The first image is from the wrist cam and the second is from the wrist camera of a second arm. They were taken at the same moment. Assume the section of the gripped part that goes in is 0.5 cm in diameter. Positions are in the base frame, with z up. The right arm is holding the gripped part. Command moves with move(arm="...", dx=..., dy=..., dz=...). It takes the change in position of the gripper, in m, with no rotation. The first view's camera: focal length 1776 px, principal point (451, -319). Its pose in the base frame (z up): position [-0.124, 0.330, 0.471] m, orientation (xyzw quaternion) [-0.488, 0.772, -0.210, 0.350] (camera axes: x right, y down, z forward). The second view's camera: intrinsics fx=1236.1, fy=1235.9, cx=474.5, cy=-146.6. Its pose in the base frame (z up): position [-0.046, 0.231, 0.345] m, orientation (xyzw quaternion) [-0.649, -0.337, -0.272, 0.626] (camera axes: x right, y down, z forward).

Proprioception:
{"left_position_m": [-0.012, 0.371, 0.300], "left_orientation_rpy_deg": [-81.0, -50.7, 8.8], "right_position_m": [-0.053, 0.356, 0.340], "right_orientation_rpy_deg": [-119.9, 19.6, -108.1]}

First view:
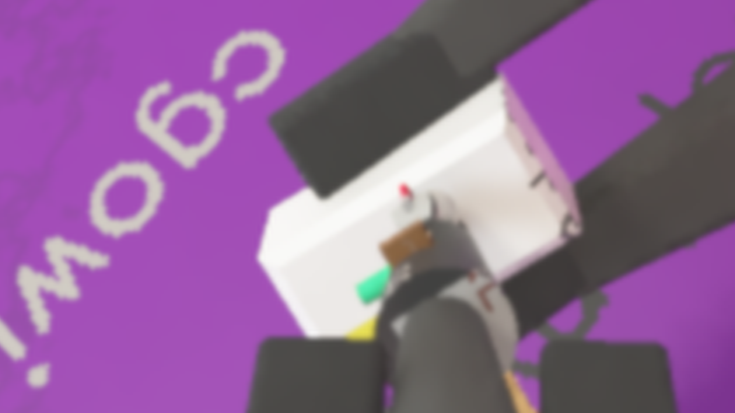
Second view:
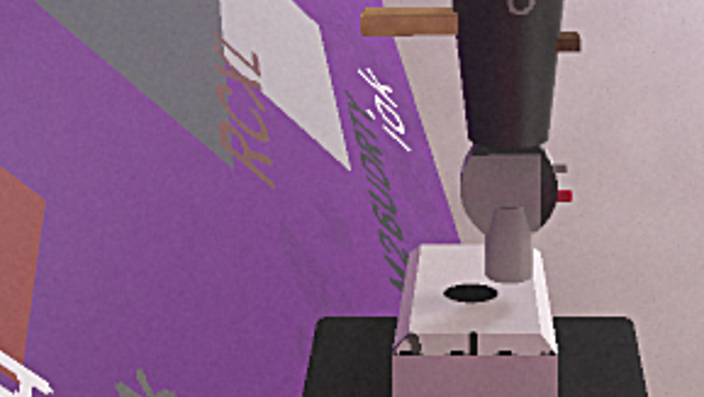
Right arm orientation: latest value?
[-119.9, 19.6, -108.1]
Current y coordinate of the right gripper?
0.356 m
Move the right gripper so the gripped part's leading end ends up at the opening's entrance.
move(arm="right", dx=-0.001, dy=0.001, dz=-0.004)
